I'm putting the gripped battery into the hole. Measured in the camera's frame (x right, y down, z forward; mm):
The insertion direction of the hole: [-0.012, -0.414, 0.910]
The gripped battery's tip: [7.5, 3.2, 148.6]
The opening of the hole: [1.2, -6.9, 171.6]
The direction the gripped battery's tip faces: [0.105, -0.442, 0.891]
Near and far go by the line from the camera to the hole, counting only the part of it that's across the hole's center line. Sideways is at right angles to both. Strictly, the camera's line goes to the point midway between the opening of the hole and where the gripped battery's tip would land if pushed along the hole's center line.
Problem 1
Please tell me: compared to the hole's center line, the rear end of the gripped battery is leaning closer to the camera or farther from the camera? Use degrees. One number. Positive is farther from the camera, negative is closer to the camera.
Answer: 1

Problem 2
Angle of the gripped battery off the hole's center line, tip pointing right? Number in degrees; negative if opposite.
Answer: 7

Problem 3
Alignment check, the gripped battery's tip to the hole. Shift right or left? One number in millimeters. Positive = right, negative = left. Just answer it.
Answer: -6
